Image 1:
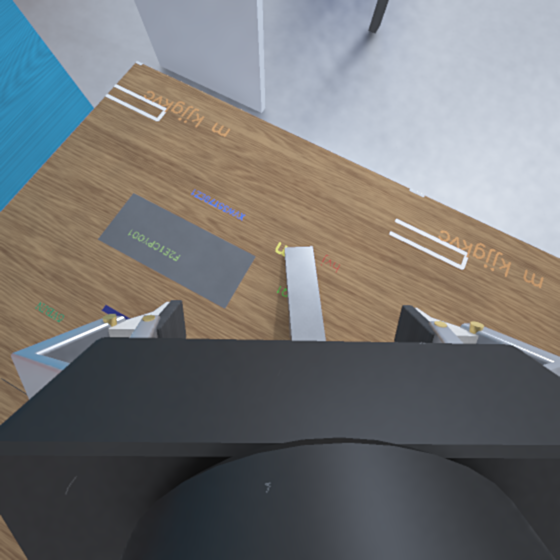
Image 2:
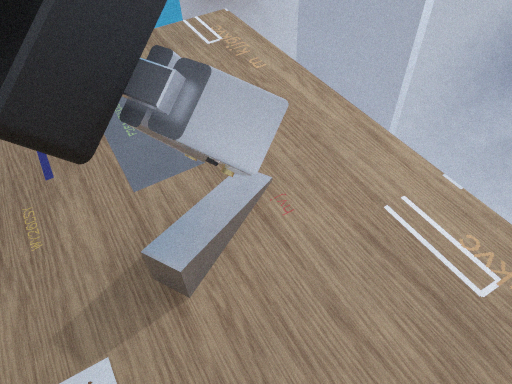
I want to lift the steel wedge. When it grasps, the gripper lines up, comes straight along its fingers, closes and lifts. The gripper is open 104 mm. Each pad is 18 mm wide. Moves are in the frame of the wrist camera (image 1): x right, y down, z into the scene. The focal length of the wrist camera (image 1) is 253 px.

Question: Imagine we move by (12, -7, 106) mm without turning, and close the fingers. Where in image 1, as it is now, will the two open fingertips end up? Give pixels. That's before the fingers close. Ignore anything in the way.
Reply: (242, 292) and (356, 295)

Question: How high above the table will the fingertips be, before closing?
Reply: 10 mm

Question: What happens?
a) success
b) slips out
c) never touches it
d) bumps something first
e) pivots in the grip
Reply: a

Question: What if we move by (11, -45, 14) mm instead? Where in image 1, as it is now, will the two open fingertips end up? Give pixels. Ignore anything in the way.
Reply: (214, 231) and (405, 236)

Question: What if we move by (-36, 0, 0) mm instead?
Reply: (109, 319) and (323, 323)

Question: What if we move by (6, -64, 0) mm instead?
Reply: (197, 187) and (409, 194)

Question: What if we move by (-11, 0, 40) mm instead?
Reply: (190, 309) and (351, 312)

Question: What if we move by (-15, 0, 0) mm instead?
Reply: (153, 319) and (366, 323)

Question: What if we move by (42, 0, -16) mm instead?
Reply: (269, 324) and (510, 329)

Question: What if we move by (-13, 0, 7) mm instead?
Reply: (164, 316) and (365, 321)

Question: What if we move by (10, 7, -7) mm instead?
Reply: (202, 337) and (426, 341)
